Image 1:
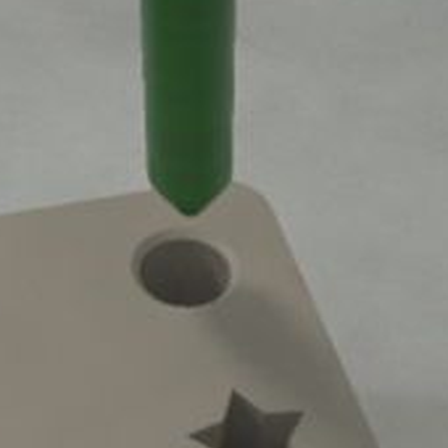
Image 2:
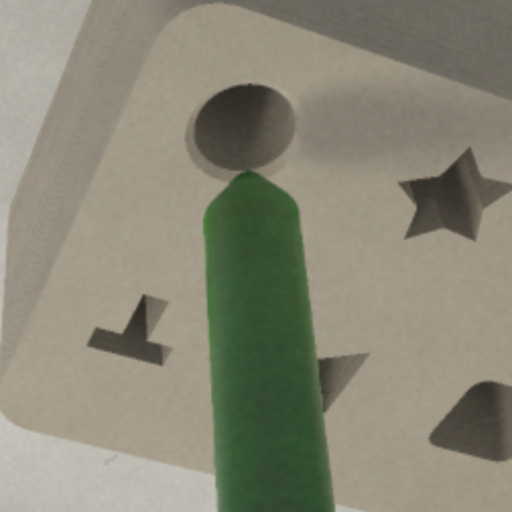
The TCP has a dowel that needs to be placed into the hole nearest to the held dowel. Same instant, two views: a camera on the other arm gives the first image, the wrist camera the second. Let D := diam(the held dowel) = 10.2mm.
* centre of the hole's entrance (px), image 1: (185, 267)
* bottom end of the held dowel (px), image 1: (190, 207)
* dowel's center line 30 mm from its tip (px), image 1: (187, 12)
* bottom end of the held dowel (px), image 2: (248, 182)
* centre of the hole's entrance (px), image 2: (245, 133)
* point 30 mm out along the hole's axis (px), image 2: (272, 309)
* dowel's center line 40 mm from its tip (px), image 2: (272, 476)
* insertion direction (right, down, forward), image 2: [0.00, -0.75, 0.66]
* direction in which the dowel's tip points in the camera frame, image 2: [0.03, -0.79, 0.61]
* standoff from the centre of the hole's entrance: 9.9 mm
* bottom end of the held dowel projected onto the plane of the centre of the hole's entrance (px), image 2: (240, 130)
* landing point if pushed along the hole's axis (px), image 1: (185, 262)

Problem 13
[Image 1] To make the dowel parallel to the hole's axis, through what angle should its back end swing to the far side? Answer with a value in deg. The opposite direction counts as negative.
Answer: 1.0
